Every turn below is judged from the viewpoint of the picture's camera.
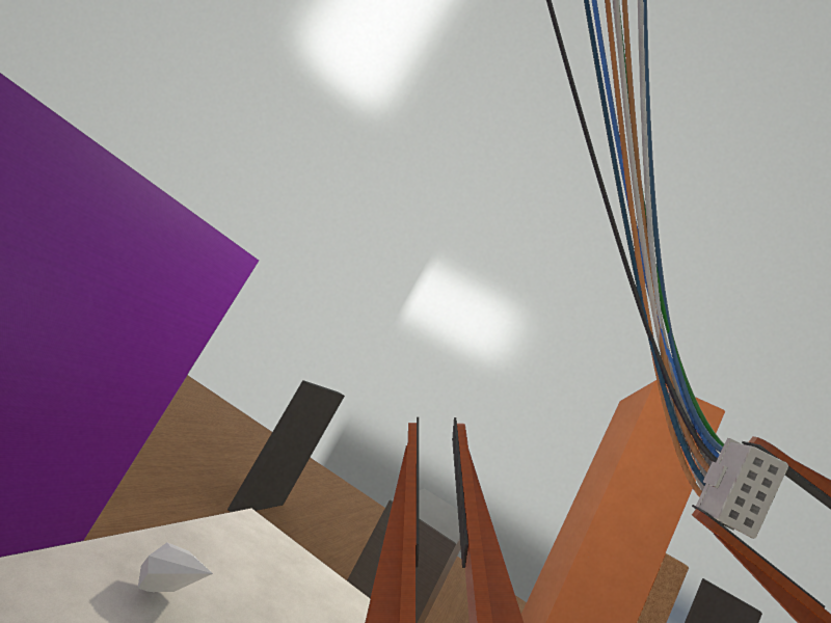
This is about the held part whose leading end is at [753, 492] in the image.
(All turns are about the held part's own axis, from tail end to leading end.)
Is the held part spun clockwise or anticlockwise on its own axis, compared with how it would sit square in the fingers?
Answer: anticlockwise
